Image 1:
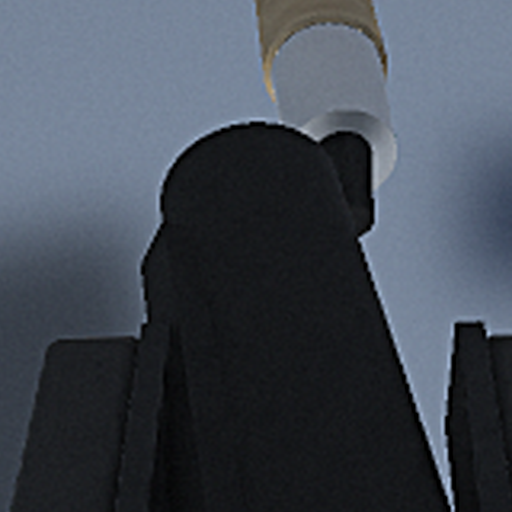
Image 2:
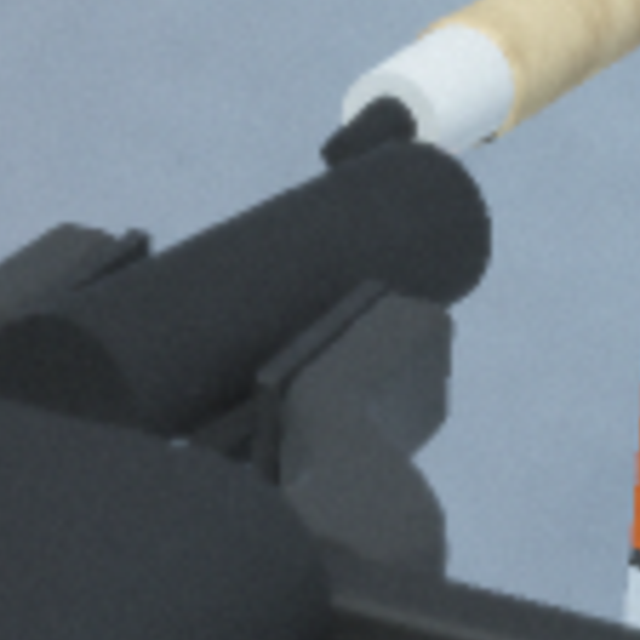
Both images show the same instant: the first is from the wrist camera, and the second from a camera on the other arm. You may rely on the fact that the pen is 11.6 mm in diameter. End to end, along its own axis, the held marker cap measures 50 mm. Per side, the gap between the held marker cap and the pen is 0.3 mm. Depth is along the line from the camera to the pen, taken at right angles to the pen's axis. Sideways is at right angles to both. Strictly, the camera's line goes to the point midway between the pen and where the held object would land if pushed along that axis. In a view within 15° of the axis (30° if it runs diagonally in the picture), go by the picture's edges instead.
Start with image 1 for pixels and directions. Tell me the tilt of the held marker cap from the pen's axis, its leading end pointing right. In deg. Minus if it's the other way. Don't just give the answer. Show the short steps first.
Leading end at [249, 197]
30 mm back along its center line: [313, 456]
If it were straight, that would be at [273, 461]
The difference has a component of 40.0 px right
At about 14.78 px/mm, that's 40.0 / 14.78 = 2.7 mm
Its tail end leans asin(2.7 / 30) = 5° that way, so its leading end points left
So: -5
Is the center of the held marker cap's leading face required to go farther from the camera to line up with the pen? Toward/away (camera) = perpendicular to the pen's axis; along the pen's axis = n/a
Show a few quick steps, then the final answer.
Image 1: leading end at [249, 197], pen at [354, 222]
Image 2: leading end at [420, 222], pen at [337, 155]
Let g be the gap along the axis, d the offset away from image 1's camera, and s the offset to the right in image 1
s ≈ -8.7 mm
In image 1 it looks -3.8 mm out along the axis: 0.62 g + 0.78 d + 0.05 s = -3.8
In image 2 it looks -3.5 mm out along the axis: 0.55 g - 0.44 d + 0.7 s = -3.5
Solving: g = 0.8 mm, d = -4.9 mm
So: yes
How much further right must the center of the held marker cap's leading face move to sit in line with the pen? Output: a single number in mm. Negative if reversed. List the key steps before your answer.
Leading end at [249, 197], pen at [354, 222]
Gap along the axis ≈ 0.8 mm
Pushed straight on, it lands at [249, 191]
Its miss has a component of 100.1 px left
Scale that way ≈ 11.45 px/mm
Offset = 100.1 / 11.45 = 8.7 mm
So: 8.7
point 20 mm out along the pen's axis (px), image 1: [384, 381]
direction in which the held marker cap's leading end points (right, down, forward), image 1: [-0.17, -0.66, 0.73]
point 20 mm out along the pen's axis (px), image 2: [222, 222]
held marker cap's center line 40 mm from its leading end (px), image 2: [141, 372]
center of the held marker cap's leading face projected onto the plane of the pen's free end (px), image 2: [424, 219]
